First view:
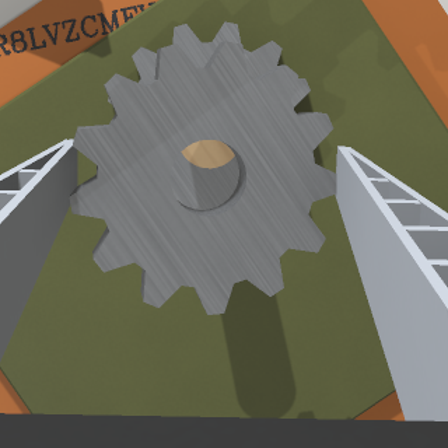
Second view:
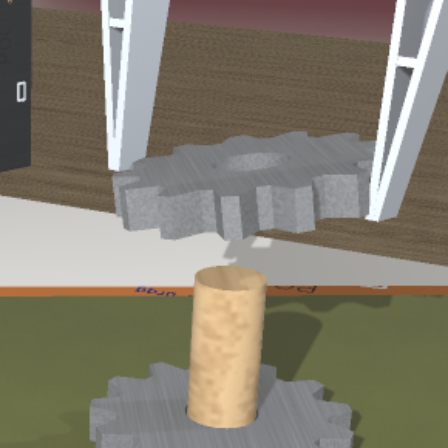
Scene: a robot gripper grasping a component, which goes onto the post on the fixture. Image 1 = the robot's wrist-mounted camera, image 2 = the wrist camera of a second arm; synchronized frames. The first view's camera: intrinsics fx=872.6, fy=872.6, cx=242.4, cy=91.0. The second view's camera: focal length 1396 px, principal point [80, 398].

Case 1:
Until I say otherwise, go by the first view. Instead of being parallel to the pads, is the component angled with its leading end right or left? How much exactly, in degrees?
9° left
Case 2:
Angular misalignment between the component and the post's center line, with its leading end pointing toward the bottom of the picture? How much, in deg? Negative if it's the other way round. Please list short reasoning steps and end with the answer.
Leading end at [203, 173]
10 mm back along its center line: [210, 179]
If it were straight, that would be at [202, 179]
The difference has a component of 0.4 px toward the top of the picture
At about 5.23 px/mm, that's 0.4 / 5.23 = 0.1 mm
Its tail end leans asin(0.1 / 10) = 1° that way, so its leading end points toward the bottom of the picture
So: 1
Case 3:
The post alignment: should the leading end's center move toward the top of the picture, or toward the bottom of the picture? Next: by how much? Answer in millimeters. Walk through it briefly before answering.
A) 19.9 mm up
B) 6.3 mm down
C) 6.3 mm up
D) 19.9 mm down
Leading end at [203, 173], post at [209, 136]
Gap along the axis ≈ 13.7 mm
Pushed straight on, it lands at [204, 165]
Its miss has a component of 29.0 px toward the bottom of the picture
Scale that way ≈ 4.58 px/mm
Offset = 29.0 / 4.58 = 6.3 mm
So: C
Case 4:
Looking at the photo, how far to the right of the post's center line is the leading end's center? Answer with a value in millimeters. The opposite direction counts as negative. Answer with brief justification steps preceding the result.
Leading end at [203, 173], post at [209, 136]
Gap along the axis ≈ 13.7 mm
Pushed straight on, it lands at [204, 165]
Its miss has a component of 4.8 px left
Scale that way ≈ 4.6 px/mm
Offset = 4.8 / 4.6 = 1.0 mm
So: -1.0
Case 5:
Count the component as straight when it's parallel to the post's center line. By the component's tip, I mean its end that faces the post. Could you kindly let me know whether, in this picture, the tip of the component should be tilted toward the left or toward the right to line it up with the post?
The tip should be tilted toward the right.
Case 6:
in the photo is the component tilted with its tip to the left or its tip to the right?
left
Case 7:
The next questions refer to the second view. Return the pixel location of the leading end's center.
[254, 202]
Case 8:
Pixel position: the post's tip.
[230, 277]
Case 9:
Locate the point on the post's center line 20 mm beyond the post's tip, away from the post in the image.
[237, 177]
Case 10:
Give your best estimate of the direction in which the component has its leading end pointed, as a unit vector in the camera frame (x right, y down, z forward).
[0.13, 0.93, 0.36]
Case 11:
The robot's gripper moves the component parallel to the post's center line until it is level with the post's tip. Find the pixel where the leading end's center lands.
[249, 269]
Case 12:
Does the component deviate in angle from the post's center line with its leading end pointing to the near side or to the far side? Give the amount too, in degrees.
3° to the near side
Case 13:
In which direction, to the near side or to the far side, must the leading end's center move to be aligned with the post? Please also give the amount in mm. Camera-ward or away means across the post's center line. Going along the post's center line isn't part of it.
5.4 mm to the near side
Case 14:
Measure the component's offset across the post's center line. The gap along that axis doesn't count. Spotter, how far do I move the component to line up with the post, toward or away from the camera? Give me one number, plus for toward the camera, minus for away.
+5.4 mm
